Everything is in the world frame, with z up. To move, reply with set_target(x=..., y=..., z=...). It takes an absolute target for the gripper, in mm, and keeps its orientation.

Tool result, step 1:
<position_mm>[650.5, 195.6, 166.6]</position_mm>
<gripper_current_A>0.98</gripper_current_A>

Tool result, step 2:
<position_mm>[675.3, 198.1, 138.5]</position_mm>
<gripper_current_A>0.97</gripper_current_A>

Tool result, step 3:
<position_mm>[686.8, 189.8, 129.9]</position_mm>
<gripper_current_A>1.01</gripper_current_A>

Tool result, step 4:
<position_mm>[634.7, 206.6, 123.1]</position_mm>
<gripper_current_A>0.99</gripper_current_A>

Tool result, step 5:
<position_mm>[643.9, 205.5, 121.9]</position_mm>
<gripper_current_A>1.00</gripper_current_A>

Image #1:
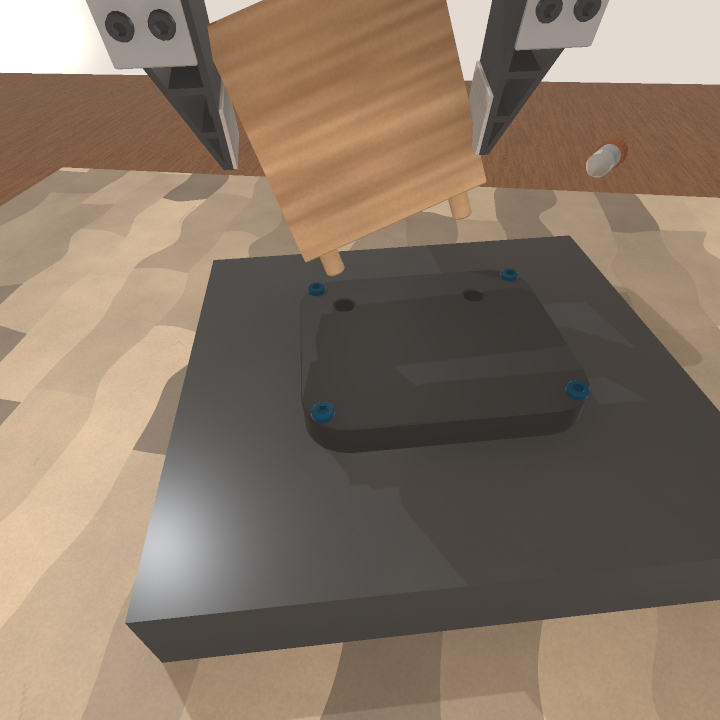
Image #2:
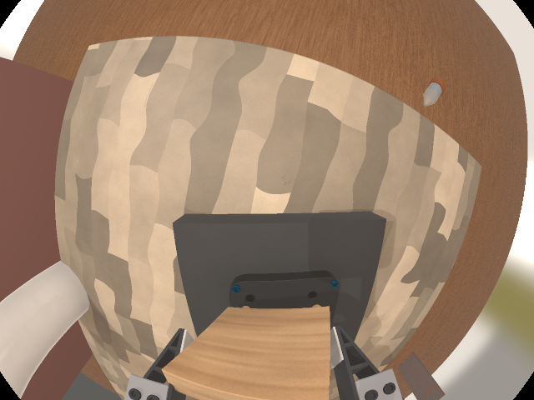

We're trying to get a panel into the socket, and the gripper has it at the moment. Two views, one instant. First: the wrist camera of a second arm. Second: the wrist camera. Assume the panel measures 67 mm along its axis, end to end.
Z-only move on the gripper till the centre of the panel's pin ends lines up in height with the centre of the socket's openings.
set_target(x=643.9, y=205.5, z=104.5)
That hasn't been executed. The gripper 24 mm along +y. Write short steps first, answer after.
Now at [643.9, 205.5, 121.9]
Move by [0.0, 24.0, 0.0]
x: 643.9 + 0.0 = 643.9
y: 205.5 + 24.0 = 229.5
z: 121.9 + 0.0 = 121.9
Answer: set_target(x=643.9, y=229.5, z=121.9)
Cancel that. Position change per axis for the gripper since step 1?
[-6.6, 9.9, -44.7]
